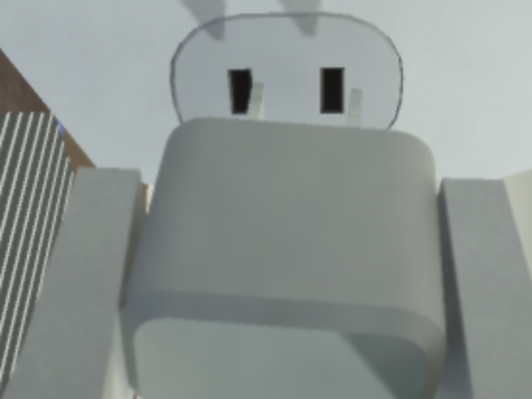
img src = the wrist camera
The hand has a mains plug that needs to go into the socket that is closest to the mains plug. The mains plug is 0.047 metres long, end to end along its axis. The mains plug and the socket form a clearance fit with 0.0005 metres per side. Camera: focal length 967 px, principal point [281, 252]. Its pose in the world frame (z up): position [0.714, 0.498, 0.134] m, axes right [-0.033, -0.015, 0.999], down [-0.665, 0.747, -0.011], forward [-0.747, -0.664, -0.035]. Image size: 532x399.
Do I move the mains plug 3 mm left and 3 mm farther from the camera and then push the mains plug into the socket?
No. Tilt the mains plug's tail end 4 degrees right and 5 degrees farther from the camera, pivoting on its tip. Twist it 3 degrees counterclockwise, as seen from its tail end. Then make that move, and push it straight in.

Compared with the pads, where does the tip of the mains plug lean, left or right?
right

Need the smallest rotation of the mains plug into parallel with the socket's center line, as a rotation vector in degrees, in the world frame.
[3, 0, 5]

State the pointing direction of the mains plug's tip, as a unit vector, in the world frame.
[-0.09, -0.99, 0.06]

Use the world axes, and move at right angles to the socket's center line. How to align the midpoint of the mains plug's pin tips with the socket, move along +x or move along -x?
-x
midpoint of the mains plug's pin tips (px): [306, 104]
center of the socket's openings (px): [286, 91]
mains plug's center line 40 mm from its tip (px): [283, 327]
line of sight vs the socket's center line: 39 degrees
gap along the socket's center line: 7 mm
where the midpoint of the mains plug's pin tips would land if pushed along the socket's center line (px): [306, 72]
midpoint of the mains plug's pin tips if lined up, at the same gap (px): [286, 123]
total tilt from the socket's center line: 6 degrees
